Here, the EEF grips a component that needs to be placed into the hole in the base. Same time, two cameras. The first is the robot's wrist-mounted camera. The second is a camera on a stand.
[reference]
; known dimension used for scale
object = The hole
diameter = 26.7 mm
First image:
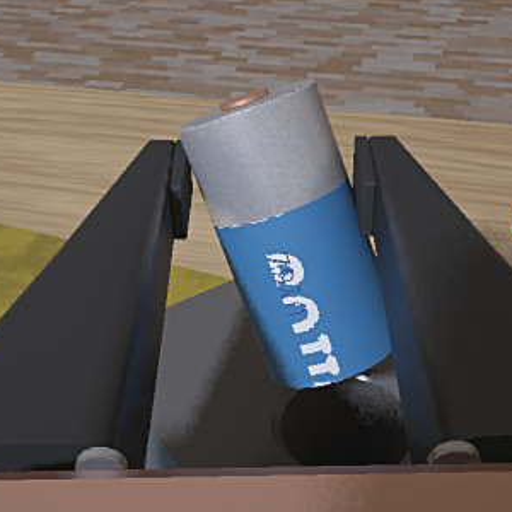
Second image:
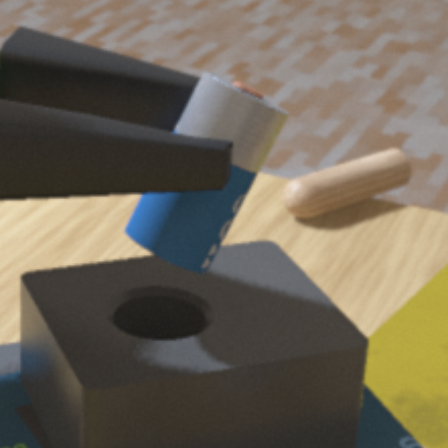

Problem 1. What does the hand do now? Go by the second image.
Swing the component's top 24° left and 16° closer to the camera, pivoting on its lower end. Move the component 0.6 mm left and 2.5 mm closer to the camera. Then slide it straight in.
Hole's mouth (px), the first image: [346, 419]
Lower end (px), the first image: [335, 353]
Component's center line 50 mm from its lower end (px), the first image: [245, 103]
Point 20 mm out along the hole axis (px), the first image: [350, 346]
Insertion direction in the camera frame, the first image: [0.02, 0.83, 0.56]
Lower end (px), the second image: [165, 251]
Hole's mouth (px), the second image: [159, 312]
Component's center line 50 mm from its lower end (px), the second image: [247, 92]
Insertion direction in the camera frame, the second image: [-0.03, 0.91, 0.41]
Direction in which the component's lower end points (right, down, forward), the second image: [-0.44, 0.88, 0.15]
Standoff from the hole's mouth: 18.2 mm
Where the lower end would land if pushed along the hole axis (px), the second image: [162, 308]
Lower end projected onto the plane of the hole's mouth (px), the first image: [333, 418]
